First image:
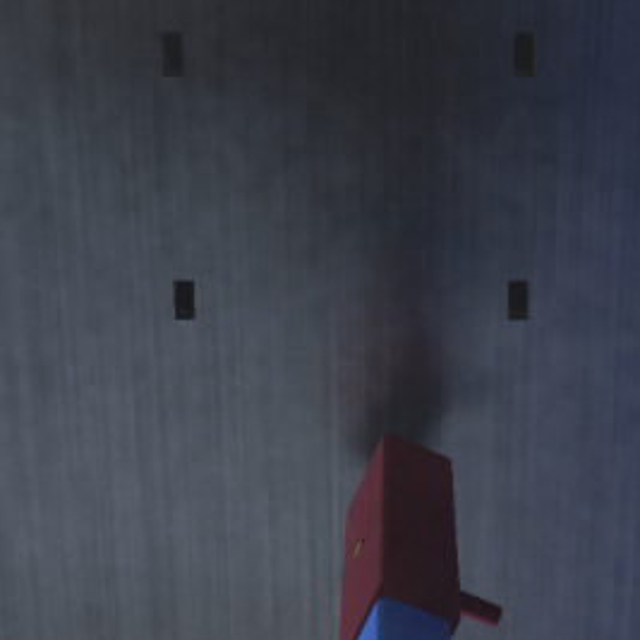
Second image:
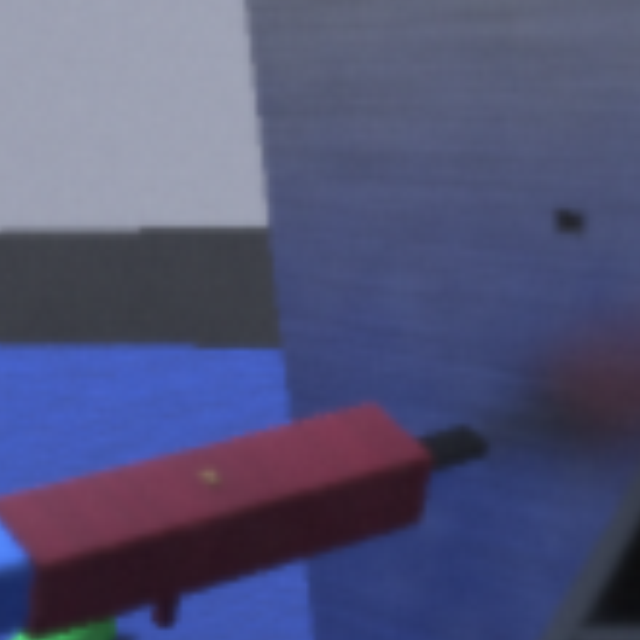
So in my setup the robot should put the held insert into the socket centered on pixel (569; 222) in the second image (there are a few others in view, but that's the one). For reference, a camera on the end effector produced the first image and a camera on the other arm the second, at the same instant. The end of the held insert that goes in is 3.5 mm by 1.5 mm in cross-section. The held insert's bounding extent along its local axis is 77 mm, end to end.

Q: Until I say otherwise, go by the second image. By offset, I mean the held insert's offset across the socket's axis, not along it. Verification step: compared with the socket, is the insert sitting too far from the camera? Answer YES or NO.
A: YES
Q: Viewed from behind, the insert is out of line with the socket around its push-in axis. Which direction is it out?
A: Clockwise
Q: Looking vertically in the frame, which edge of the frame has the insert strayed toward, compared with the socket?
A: The bottom edge
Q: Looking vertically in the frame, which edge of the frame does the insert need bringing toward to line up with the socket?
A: The top edge
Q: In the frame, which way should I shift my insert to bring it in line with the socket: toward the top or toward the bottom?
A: top
